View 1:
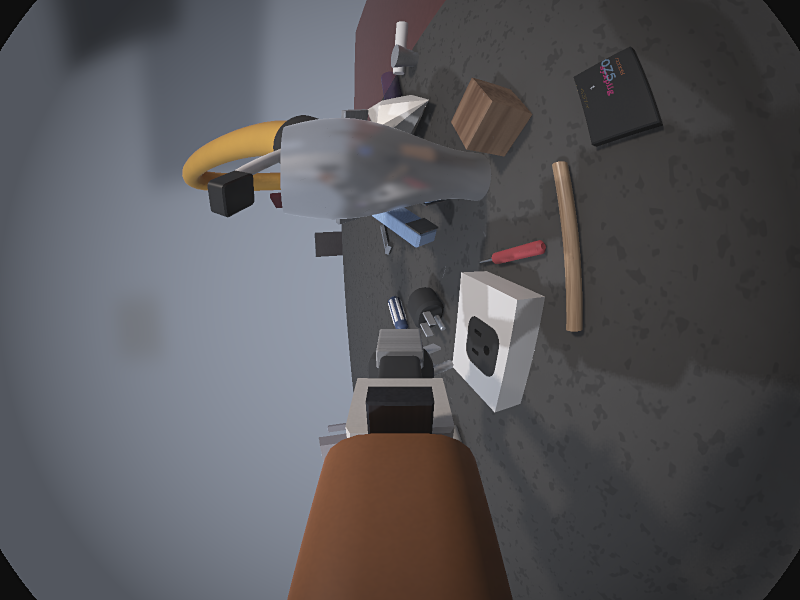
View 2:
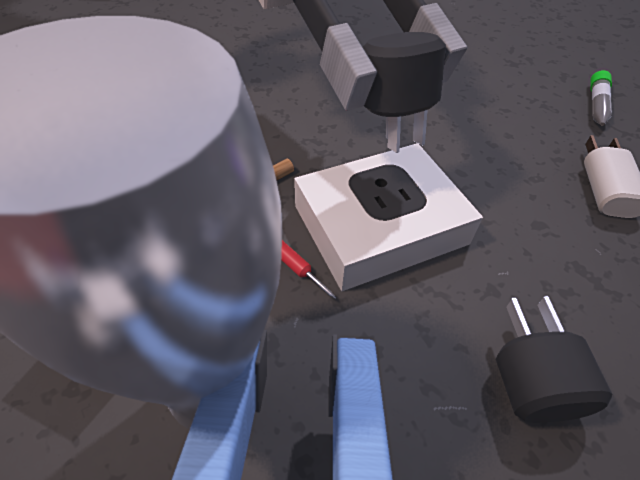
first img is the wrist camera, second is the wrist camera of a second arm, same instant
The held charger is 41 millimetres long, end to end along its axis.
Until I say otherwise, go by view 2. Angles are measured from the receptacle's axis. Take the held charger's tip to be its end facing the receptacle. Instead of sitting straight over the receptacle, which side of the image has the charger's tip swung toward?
Right
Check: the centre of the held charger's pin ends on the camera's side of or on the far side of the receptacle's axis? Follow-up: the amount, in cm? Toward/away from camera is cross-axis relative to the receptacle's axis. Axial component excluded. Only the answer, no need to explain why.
0.36 cm to the far side
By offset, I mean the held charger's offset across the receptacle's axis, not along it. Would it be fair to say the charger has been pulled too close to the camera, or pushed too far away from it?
pushed
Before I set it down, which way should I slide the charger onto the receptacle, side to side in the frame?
Left
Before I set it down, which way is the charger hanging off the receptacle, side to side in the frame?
Right
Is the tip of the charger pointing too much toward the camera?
Yes
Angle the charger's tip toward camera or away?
away
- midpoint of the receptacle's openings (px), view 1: (481, 346)
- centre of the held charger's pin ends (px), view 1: (443, 359)
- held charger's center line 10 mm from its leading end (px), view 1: (429, 365)
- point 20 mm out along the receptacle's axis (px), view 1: (451, 351)
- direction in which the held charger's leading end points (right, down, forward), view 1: [0.82, -0.19, 0.53]
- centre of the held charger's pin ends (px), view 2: (399, 142)
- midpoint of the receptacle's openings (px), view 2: (387, 190)
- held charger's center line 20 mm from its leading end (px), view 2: (400, 95)
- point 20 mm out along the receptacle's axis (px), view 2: (393, 157)
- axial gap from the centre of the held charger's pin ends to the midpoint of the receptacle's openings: 2.57 cm
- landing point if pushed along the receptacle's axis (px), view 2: (390, 186)
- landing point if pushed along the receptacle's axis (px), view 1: (482, 352)
